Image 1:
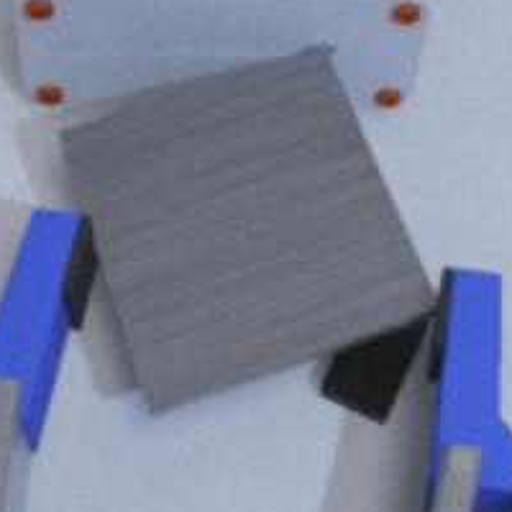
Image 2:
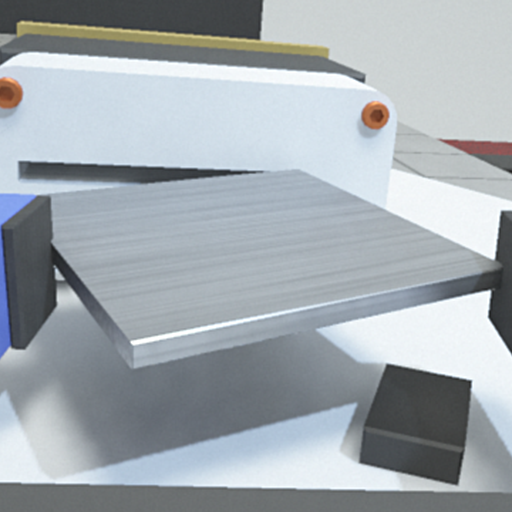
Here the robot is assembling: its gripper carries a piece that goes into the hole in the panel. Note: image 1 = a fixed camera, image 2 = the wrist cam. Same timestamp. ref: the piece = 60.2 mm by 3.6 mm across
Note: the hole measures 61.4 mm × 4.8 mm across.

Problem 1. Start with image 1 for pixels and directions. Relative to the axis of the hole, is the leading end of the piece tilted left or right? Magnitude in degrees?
left, 19°
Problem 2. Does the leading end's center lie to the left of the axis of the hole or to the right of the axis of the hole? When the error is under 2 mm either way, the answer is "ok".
ok
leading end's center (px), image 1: [194, 92]
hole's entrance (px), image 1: [194, 50]
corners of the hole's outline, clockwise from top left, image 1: [51, 42], [335, 45], [333, 57], [53, 54]
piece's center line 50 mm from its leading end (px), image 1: [273, 297]
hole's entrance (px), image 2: [167, 177]
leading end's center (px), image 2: [170, 189]
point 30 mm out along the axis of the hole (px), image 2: [174, 217]
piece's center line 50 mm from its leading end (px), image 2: [293, 275]
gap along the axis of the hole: 10.9 mm
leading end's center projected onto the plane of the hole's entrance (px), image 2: [167, 177]
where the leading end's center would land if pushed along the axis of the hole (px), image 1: [194, 49]
